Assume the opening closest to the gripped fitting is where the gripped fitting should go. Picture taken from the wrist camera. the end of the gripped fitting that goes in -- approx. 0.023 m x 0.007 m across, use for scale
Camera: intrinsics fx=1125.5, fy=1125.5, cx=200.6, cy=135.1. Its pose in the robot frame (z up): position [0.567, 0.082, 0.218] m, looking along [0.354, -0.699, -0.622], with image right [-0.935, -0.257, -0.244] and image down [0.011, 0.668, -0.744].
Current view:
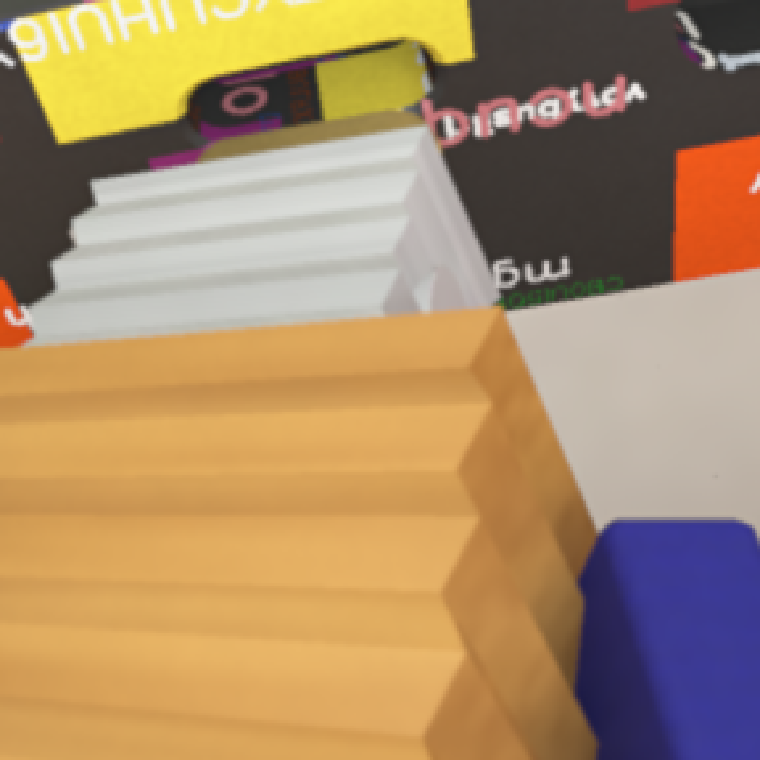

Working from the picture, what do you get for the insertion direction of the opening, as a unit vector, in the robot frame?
[0.28, -0.96, 0.00]
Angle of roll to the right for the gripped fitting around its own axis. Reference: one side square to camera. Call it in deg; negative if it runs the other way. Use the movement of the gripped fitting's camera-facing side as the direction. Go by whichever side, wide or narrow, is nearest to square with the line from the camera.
-34
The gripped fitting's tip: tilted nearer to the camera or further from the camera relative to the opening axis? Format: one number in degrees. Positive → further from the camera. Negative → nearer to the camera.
0
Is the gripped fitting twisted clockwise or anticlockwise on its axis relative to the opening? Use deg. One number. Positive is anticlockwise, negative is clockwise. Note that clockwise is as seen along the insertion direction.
11
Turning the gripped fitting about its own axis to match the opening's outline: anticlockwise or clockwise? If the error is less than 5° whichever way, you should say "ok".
clockwise
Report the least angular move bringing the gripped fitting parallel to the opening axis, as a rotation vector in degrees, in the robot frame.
[-1, 0, 17]
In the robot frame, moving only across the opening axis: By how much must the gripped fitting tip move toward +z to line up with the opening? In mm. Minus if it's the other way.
0
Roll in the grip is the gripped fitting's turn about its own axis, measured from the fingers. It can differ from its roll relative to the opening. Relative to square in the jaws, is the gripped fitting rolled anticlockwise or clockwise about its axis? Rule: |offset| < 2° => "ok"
anticlockwise
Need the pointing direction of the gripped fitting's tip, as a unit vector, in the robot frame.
[-0.01, -1.00, -0.02]
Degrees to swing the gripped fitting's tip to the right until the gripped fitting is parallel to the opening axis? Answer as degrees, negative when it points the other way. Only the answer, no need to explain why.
-17
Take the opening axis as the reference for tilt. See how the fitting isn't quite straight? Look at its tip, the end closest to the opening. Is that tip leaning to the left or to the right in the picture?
Right
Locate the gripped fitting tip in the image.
(316,152)
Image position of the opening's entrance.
(310,98)
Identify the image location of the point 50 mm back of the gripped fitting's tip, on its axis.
(148,728)
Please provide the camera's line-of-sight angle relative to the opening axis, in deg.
38°
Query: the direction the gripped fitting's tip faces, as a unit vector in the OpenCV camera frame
[0.27, -0.66, 0.71]
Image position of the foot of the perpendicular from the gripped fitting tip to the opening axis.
(318,151)
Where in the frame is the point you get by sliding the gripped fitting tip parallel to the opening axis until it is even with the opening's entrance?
(308,99)
